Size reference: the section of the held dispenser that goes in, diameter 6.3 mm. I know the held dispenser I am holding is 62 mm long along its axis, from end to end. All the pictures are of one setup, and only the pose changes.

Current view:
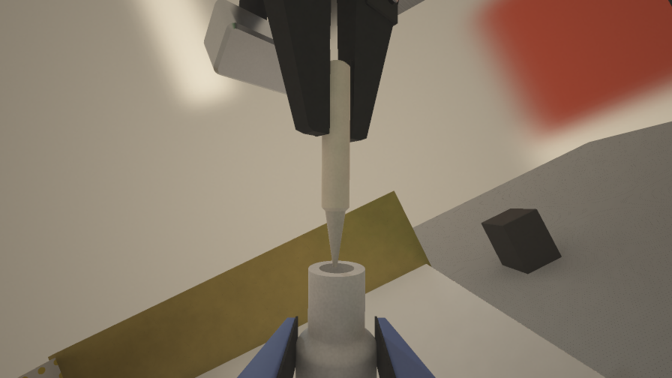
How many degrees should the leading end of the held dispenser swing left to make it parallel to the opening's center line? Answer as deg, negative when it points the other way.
-0.1
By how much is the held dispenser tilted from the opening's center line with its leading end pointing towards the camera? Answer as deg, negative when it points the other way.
-0.4

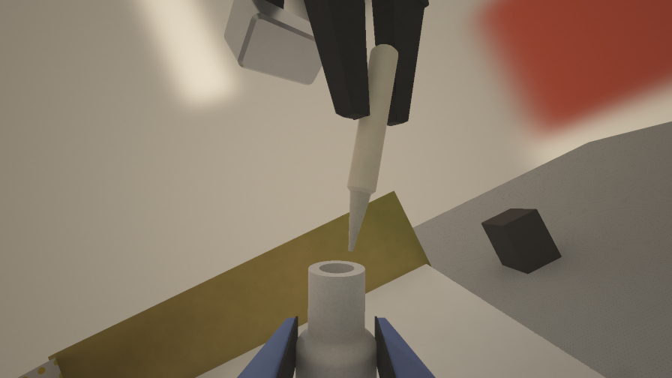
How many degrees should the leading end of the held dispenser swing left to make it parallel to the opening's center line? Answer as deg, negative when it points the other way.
-9.8
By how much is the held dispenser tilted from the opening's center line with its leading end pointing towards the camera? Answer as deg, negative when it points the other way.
+5.2

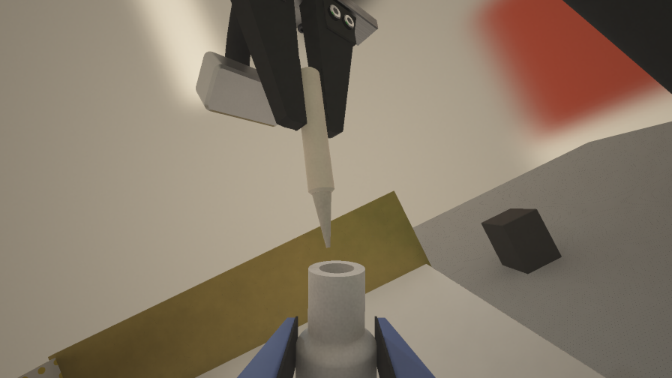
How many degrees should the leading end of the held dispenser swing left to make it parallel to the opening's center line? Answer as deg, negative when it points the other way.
+7.6
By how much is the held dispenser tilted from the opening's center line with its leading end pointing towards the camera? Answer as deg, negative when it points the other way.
+12.3

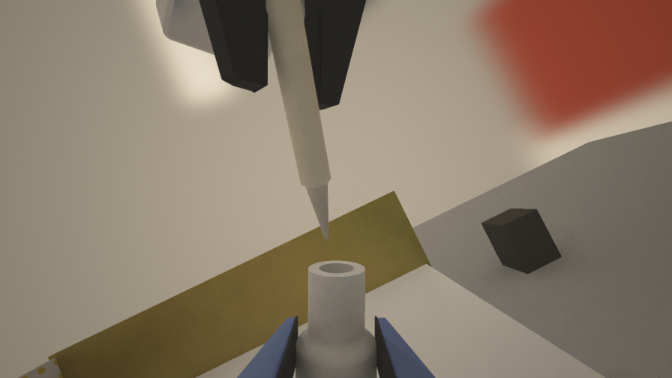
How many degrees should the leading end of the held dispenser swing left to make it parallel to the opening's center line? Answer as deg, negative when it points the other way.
+9.8
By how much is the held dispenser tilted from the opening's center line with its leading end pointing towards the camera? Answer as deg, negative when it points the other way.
-18.6

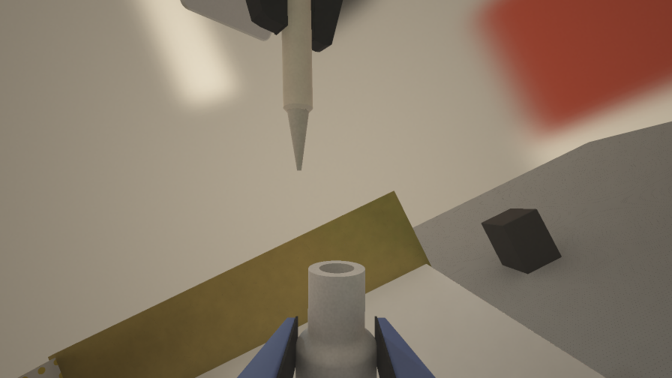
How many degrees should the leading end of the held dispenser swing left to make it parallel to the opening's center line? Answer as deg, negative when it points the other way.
+1.5
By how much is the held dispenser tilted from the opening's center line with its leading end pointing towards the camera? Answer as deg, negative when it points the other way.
+0.5

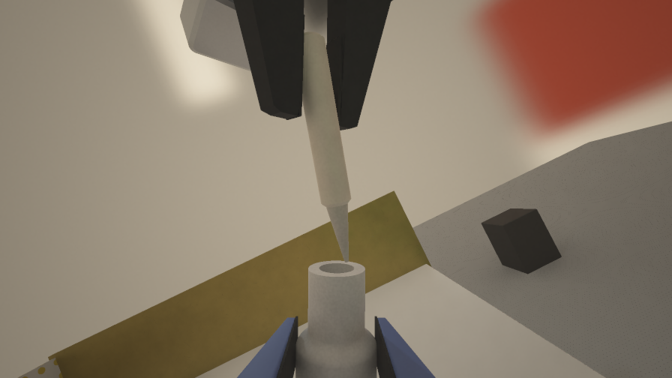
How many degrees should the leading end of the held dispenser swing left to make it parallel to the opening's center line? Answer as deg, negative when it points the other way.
+9.9
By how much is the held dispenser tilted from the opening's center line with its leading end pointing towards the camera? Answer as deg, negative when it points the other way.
-8.7

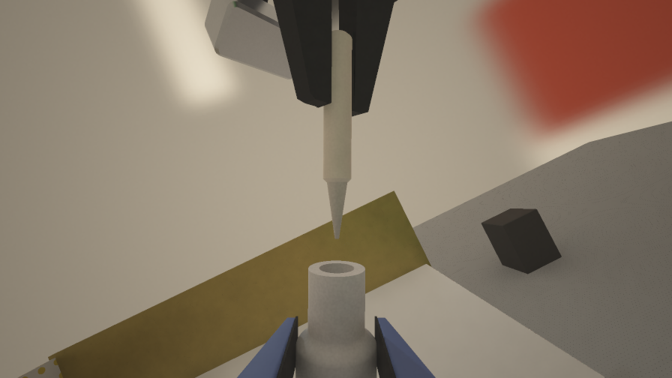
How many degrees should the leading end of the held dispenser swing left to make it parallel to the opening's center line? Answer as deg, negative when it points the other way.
0.0
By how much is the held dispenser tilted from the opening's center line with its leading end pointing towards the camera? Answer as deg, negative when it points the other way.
0.0

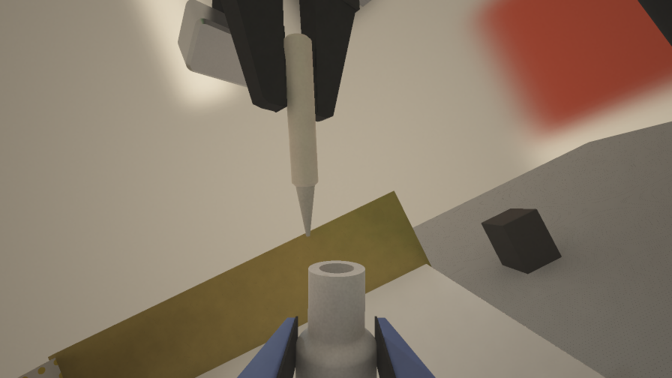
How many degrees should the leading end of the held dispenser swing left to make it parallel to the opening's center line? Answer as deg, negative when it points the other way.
+2.9
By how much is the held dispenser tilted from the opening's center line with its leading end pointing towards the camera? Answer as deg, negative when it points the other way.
-9.5
